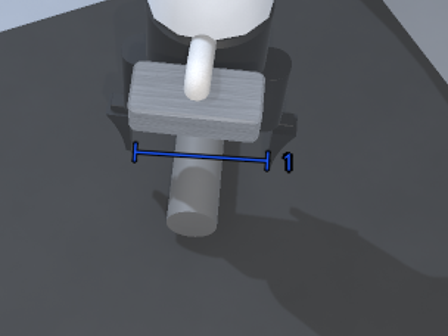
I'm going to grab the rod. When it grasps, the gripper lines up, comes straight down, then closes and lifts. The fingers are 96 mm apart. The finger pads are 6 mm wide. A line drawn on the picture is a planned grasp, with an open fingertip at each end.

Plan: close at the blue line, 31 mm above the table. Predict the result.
It slips out of the fingers as they lift.
